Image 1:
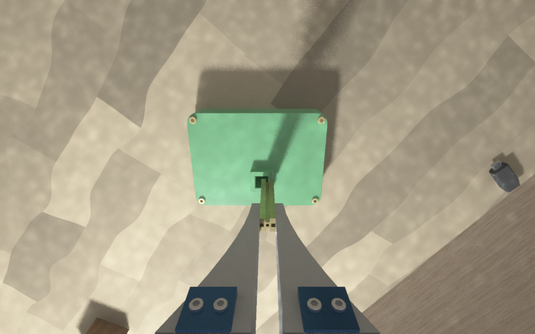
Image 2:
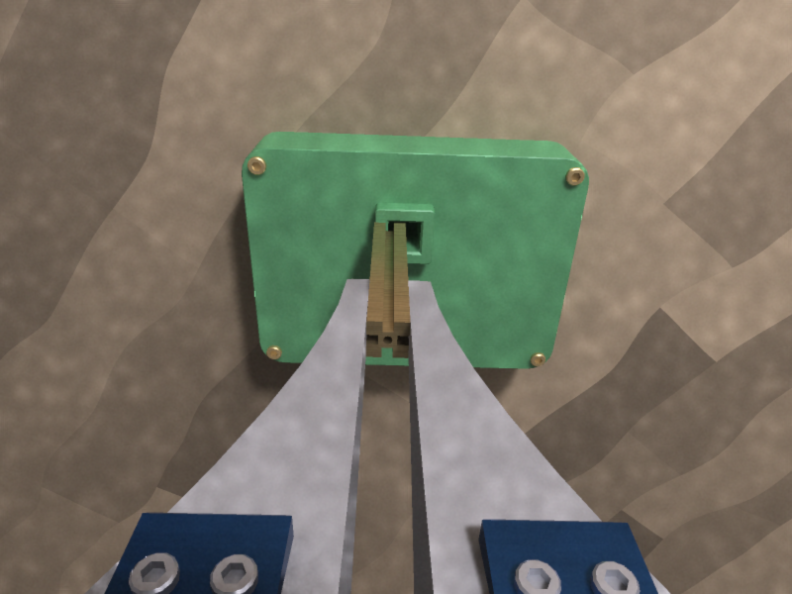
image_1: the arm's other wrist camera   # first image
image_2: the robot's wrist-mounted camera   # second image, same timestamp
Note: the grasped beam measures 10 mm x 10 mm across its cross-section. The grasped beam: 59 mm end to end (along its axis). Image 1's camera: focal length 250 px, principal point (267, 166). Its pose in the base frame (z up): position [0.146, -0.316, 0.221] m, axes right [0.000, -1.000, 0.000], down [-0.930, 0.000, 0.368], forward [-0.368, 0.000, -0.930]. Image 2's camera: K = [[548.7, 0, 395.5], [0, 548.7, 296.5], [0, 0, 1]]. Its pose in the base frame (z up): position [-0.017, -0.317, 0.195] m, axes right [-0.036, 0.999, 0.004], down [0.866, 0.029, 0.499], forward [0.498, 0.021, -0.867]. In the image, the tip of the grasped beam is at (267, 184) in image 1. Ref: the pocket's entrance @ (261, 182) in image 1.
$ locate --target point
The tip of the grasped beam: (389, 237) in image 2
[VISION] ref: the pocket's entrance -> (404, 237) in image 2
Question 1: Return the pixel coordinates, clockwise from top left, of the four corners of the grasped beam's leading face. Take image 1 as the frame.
(261, 178), (273, 178), (273, 189), (261, 189)

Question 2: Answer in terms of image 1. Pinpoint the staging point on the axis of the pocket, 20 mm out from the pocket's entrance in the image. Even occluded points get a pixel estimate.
(261, 193)

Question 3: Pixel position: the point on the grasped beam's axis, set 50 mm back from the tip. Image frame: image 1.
(267, 217)

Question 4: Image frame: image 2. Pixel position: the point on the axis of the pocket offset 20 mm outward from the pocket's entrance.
(405, 265)

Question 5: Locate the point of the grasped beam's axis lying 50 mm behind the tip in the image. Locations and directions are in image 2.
(388, 319)

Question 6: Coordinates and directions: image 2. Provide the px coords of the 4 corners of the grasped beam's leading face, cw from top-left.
(374, 222), (405, 223), (403, 251), (373, 250)

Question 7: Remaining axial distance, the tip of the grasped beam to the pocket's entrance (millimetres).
2 mm

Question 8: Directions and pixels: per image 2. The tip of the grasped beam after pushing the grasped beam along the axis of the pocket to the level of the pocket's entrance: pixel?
(389, 234)

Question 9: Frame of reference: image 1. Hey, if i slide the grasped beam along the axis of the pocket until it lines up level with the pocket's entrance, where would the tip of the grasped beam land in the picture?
(267, 183)

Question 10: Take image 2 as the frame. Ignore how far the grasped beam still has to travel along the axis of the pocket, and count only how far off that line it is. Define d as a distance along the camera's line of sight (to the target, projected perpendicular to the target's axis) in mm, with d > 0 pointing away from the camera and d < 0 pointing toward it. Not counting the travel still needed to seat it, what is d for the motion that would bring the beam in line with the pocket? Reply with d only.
1

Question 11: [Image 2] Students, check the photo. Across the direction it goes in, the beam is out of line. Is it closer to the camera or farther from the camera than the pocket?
Closer

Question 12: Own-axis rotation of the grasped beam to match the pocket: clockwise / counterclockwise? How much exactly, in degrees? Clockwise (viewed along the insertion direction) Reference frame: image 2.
0 degrees

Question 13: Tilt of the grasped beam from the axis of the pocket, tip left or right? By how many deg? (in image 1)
0 degrees
